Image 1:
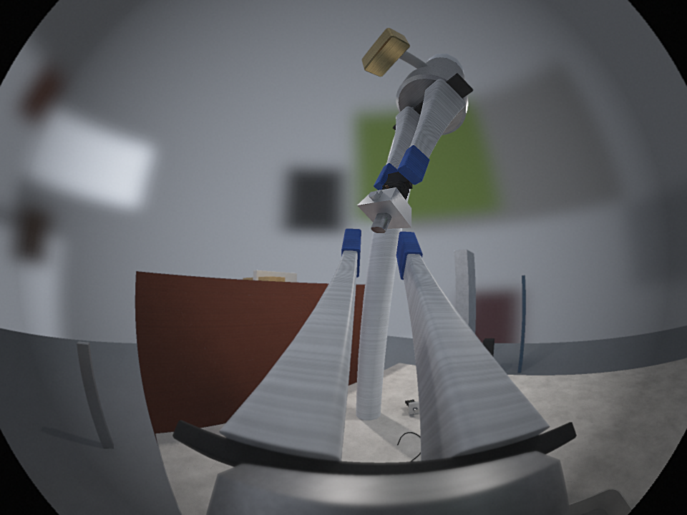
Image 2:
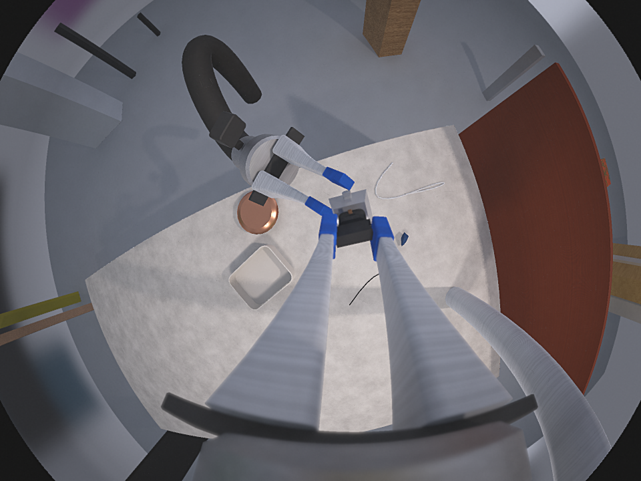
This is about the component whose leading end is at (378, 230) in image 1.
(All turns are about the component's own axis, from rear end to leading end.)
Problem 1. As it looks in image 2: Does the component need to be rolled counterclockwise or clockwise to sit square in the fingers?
Clockwise

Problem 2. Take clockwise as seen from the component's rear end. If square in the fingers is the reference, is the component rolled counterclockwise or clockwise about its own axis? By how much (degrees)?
Counterclockwise, 18°
